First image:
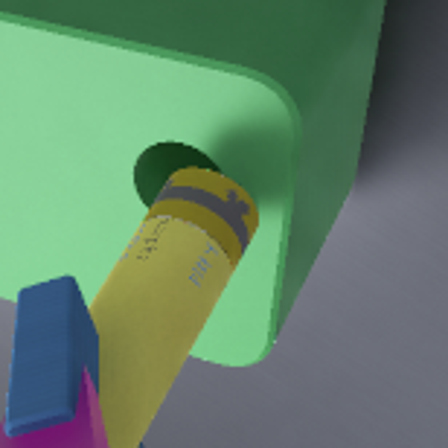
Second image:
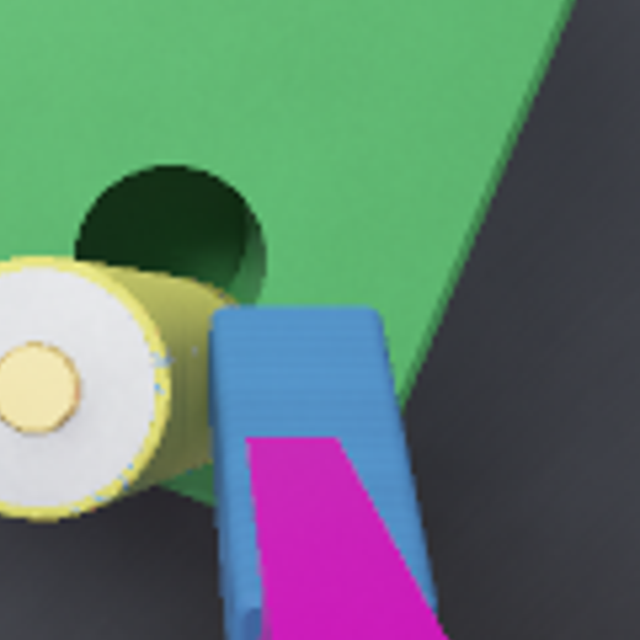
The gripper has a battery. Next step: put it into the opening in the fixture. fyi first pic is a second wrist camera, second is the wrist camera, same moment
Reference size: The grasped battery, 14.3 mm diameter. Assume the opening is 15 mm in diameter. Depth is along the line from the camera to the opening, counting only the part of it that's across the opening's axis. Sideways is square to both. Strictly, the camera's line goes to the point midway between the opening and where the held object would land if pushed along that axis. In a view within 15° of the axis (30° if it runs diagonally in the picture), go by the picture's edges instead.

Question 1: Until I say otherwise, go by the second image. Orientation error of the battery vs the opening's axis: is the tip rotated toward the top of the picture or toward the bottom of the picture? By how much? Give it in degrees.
Down, 8 degrees
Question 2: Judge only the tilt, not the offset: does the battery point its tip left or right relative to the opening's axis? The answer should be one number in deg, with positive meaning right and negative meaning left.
+11
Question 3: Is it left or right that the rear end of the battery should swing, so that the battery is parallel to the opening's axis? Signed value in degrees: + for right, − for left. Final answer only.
+11
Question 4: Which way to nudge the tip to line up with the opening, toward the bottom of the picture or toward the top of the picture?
Up
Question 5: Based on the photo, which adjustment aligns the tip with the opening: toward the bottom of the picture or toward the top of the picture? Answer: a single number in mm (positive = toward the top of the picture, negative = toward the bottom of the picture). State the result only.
+8
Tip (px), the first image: (213, 203)
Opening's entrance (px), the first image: (180, 185)
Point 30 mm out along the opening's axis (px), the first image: (97, 307)
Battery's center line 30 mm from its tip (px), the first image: (118, 365)
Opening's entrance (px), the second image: (170, 261)
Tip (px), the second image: (175, 373)
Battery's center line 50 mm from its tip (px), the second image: (38, 388)
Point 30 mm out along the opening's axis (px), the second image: (188, 312)
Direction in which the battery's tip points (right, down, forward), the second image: [0.19, -0.03, 0.98]
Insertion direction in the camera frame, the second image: [0.00, -0.17, 0.98]
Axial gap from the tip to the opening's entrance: 6 mm
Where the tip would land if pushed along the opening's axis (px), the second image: (172, 361)
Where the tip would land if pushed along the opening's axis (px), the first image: (227, 180)
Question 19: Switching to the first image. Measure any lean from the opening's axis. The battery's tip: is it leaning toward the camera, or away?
toward
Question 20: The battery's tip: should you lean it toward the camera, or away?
away
